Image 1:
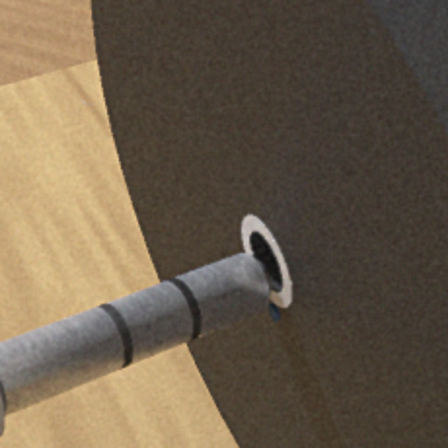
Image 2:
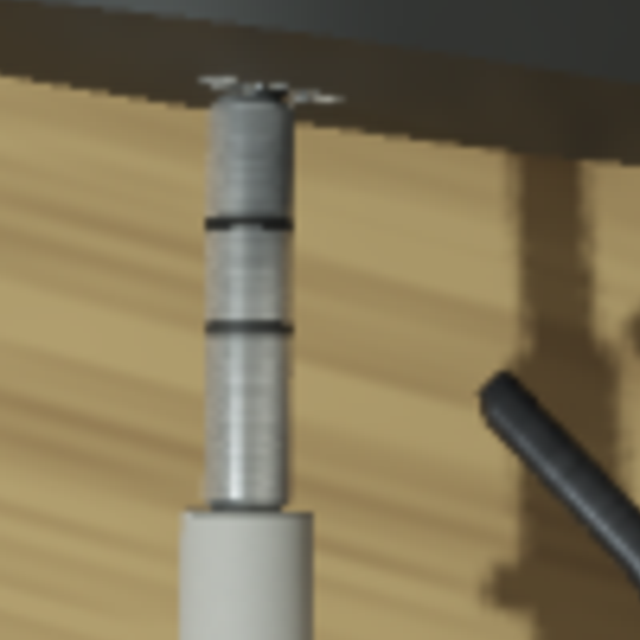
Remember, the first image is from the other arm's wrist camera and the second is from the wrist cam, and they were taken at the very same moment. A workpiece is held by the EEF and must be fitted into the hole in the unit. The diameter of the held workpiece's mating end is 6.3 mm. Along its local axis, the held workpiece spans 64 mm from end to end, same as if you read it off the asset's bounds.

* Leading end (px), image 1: (258, 279)
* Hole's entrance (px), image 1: (266, 261)
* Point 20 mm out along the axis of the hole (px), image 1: (79, 343)
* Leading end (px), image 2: (250, 98)
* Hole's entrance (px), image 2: (271, 90)
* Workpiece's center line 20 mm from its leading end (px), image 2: (248, 372)
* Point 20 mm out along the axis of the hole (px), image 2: (230, 366)
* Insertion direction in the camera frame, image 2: [0.15, -0.99, -0.05]
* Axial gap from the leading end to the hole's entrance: 1 mm
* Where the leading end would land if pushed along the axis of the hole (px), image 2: (251, 90)
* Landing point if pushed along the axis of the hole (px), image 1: (263, 277)
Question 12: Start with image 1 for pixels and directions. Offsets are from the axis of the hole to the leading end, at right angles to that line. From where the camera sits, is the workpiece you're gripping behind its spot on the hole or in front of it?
Behind
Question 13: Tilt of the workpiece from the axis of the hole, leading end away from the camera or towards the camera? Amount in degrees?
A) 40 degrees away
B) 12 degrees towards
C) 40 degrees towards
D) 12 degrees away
D
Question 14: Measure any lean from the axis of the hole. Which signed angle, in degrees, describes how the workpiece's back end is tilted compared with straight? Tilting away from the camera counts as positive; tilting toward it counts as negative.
-12°
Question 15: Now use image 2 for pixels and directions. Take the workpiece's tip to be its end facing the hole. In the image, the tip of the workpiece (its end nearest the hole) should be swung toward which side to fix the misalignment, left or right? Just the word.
right
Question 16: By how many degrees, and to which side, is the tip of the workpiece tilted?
8° to the left
